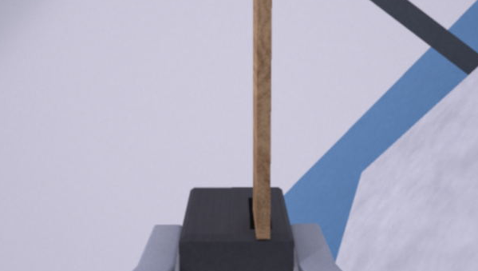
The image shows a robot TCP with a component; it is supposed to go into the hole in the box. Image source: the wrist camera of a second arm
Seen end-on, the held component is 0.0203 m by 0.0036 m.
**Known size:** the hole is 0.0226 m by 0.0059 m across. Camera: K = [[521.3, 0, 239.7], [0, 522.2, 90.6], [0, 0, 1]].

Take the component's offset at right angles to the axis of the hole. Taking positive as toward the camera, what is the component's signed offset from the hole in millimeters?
+7.7 mm
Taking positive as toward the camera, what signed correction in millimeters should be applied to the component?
-7.7 mm
